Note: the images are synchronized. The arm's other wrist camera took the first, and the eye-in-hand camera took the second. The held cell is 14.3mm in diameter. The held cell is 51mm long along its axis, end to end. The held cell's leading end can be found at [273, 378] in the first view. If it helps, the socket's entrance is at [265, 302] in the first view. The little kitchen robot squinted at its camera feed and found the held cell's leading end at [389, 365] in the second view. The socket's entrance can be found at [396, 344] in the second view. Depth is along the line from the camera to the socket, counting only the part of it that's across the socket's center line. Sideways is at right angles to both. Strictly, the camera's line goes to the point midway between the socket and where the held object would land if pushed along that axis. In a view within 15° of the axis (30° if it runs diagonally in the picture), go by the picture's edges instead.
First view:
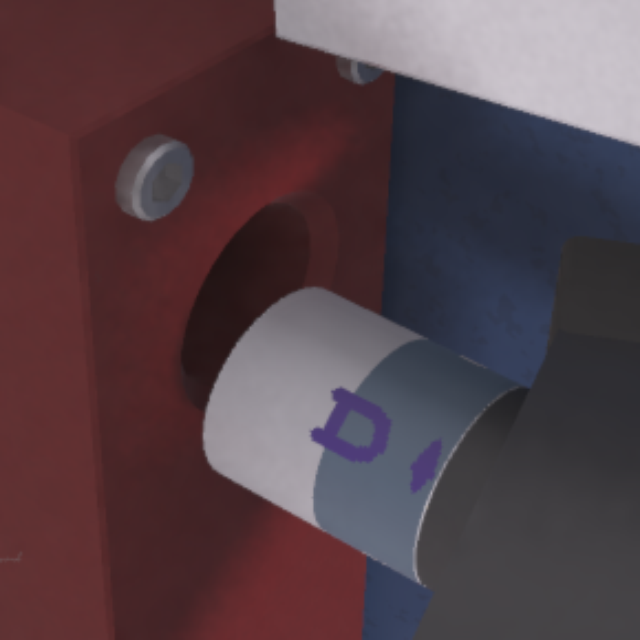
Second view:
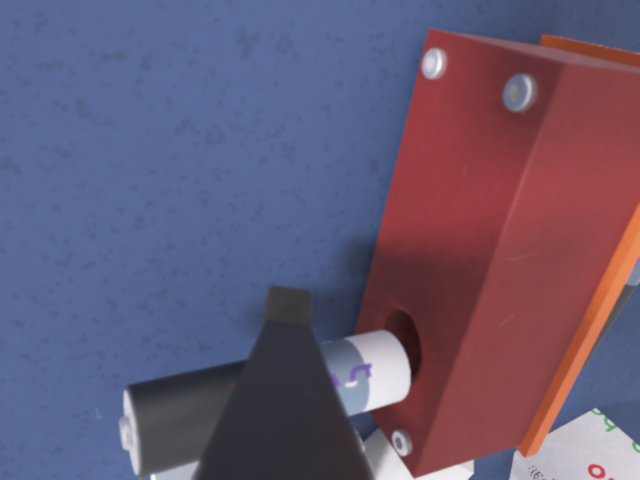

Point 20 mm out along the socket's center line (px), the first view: [492, 405]
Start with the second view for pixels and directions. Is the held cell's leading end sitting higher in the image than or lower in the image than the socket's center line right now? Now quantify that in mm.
4.0 mm lower
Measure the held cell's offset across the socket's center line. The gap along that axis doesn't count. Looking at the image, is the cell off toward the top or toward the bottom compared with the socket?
It's off toward the bottom of the image.
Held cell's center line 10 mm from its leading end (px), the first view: [387, 437]
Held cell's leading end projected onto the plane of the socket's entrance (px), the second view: [411, 360]
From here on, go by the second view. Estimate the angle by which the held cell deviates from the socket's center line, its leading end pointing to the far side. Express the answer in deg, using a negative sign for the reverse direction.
1.6
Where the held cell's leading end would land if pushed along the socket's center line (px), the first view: [210, 349]
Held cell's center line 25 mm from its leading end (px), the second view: [276, 394]
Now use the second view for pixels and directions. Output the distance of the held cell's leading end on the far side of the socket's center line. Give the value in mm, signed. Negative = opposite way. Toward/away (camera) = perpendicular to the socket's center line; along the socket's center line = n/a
-4.5
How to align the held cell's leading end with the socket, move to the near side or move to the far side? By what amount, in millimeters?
4.5 mm to the far side
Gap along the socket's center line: 5.5 mm
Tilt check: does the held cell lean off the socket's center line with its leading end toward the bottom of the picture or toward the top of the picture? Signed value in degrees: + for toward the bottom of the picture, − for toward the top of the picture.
-2.6
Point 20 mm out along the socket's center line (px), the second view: [313, 358]
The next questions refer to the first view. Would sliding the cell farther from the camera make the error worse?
No
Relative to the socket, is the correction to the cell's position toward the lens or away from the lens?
Away from the lens
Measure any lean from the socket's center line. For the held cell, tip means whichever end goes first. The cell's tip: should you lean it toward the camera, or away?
toward
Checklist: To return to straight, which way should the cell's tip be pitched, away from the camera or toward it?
The tip should be pitched 2.5° toward the camera.
